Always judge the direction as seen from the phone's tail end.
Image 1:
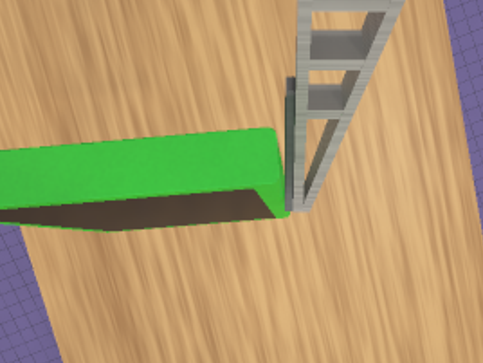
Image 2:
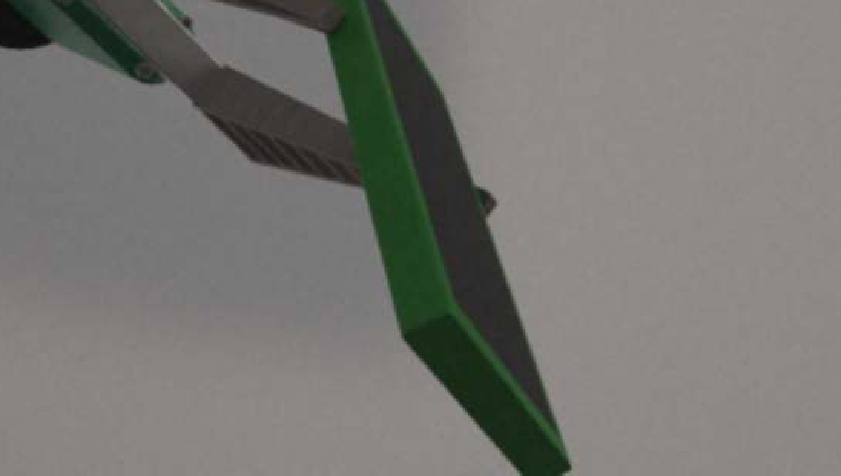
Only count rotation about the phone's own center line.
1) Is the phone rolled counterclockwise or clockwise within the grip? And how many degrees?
5° counterclockwise
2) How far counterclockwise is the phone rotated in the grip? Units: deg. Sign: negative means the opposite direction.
5
